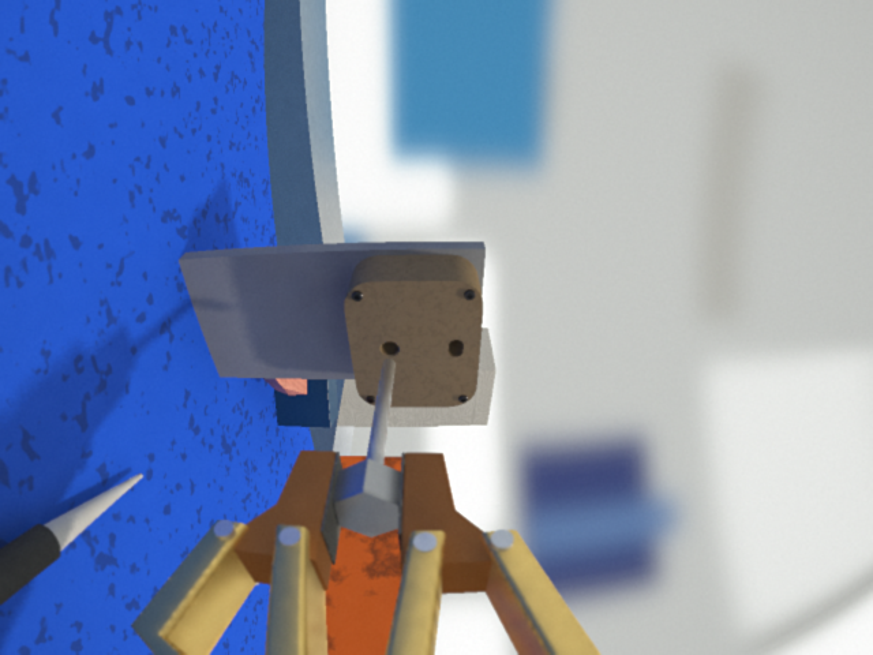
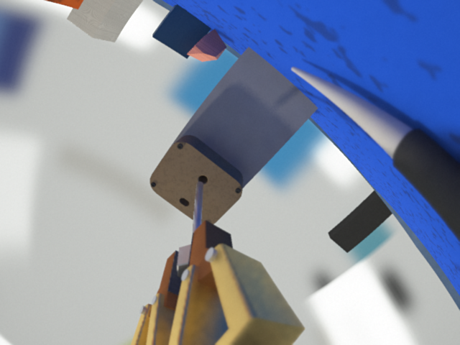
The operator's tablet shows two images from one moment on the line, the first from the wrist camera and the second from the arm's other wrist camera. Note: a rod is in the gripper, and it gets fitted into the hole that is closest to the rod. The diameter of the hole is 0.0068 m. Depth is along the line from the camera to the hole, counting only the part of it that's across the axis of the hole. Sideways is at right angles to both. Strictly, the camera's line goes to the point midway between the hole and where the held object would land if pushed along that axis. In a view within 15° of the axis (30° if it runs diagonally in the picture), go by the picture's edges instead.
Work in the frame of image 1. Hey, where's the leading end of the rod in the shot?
(389, 364)
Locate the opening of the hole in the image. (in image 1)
(389, 349)
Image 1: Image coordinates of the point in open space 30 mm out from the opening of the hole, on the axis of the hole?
(384, 406)
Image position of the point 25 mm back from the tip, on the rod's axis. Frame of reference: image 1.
(383, 402)
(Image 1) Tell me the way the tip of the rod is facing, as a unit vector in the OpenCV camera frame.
[-0.03, -0.42, 0.91]
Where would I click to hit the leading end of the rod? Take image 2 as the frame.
(199, 184)
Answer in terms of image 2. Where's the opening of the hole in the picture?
(203, 179)
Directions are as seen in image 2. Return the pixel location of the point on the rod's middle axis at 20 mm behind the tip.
(198, 202)
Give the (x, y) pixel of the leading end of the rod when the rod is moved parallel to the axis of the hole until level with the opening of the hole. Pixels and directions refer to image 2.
(202, 179)
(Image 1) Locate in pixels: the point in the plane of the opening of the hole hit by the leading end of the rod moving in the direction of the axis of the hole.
(390, 350)
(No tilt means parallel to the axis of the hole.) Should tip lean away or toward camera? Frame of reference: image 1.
toward
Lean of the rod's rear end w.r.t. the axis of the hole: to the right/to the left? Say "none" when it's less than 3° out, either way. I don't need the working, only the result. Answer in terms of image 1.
none
